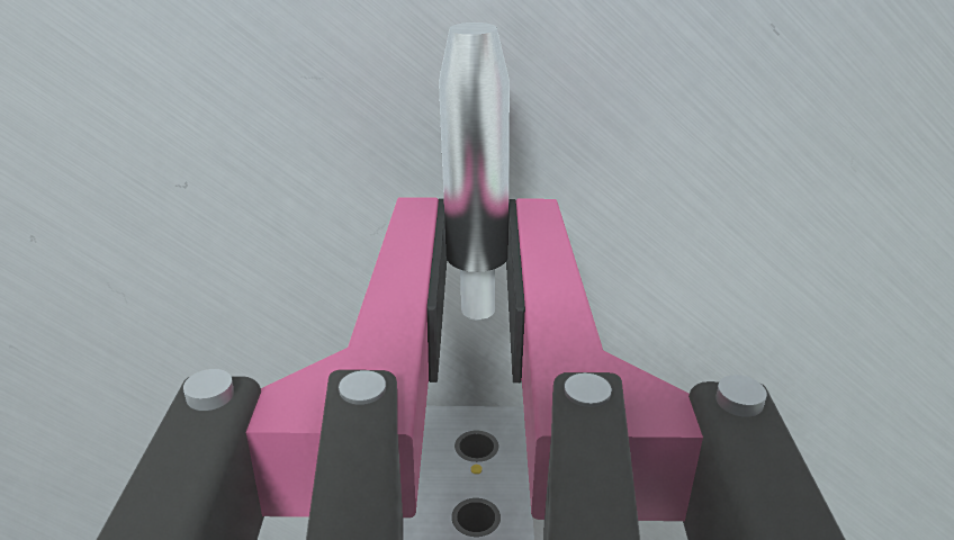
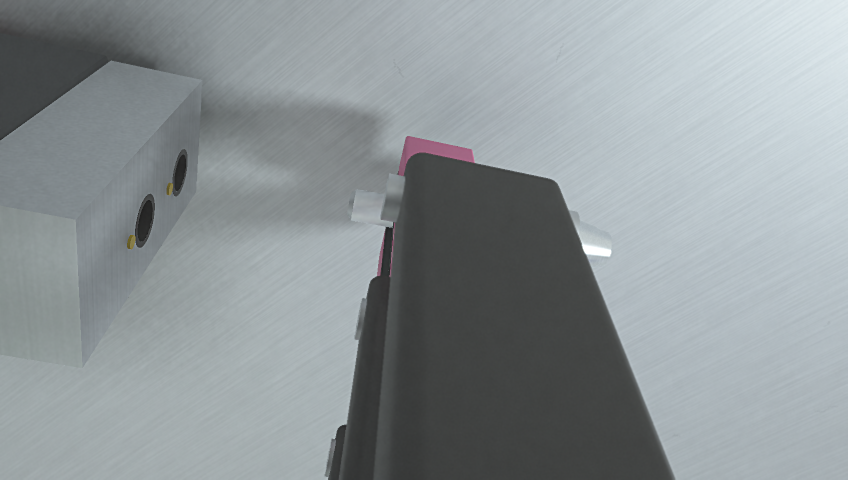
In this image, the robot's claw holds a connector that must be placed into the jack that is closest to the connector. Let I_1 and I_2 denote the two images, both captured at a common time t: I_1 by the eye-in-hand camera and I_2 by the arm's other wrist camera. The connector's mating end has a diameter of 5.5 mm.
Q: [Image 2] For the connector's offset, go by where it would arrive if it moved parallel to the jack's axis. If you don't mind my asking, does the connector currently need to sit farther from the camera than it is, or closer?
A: closer

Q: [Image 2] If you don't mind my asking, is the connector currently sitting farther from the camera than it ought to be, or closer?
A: farther
